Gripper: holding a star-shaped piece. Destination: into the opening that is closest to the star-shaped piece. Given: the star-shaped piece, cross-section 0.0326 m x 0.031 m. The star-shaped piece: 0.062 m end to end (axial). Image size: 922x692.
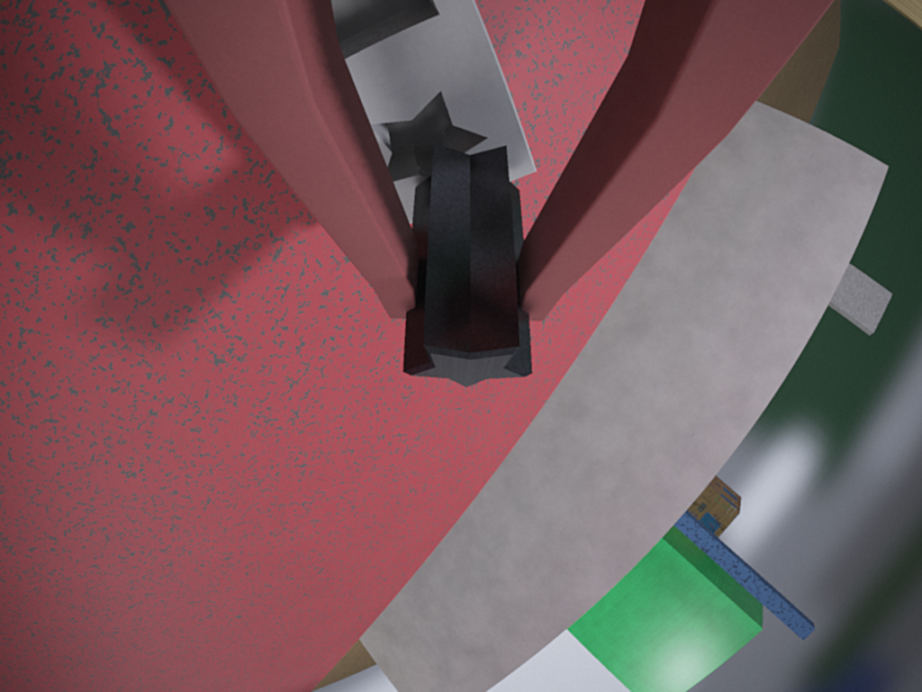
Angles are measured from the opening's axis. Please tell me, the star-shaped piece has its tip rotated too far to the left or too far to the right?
Too far to the right.
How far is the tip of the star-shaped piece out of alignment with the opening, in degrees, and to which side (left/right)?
14 degrees, right
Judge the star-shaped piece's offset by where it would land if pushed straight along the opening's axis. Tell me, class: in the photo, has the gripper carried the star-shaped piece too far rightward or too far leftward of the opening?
It has carried it too far rightward.
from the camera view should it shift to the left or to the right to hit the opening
to the left
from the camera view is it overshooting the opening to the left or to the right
to the right
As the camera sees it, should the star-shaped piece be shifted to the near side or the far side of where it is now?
the near side
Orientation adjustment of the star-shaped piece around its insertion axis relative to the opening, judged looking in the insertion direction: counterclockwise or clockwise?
counterclockwise
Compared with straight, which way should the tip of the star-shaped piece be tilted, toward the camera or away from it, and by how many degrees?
Away from the camera, 9°
